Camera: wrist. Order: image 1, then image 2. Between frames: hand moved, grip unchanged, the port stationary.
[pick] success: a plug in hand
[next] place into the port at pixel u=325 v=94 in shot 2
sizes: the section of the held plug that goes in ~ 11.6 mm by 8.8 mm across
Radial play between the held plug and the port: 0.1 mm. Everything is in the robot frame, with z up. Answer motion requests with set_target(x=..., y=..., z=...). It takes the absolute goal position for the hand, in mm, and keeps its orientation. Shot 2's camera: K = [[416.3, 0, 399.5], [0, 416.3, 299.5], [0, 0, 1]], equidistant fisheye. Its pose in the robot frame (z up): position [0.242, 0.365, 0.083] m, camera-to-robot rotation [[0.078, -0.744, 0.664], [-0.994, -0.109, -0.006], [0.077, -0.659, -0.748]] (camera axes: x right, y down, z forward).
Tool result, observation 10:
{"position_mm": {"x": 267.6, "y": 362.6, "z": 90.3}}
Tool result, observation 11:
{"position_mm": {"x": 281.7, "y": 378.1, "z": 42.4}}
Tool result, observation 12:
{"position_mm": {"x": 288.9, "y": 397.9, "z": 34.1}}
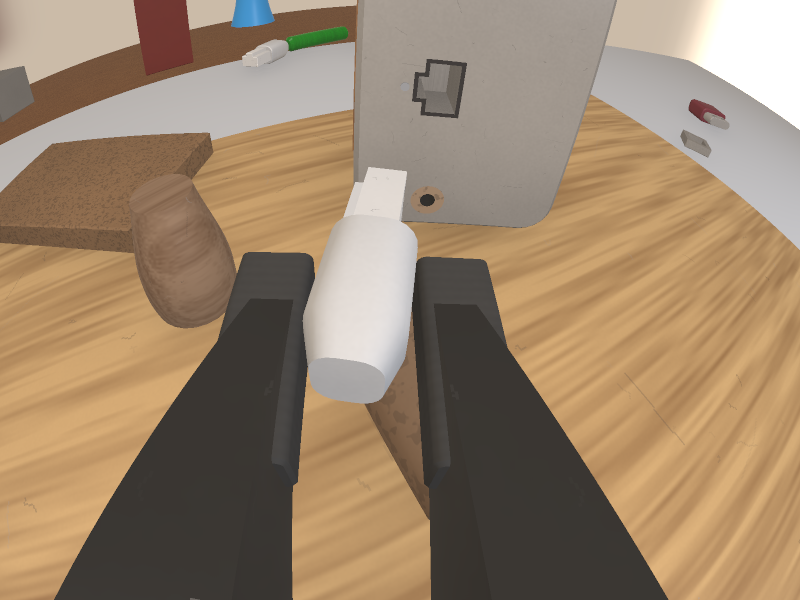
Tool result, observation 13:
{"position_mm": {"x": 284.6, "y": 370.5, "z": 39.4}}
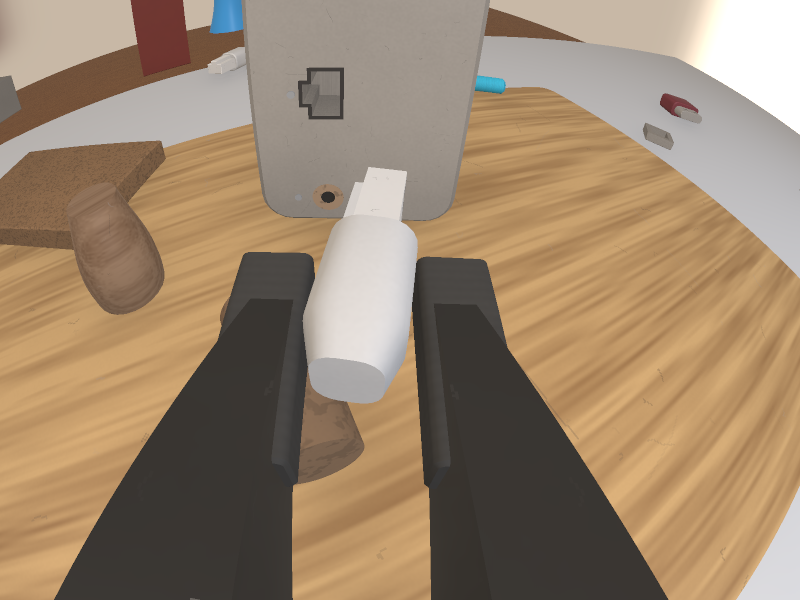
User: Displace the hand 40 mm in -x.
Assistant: set_target(x=244.6, y=370.5, z=39.4)
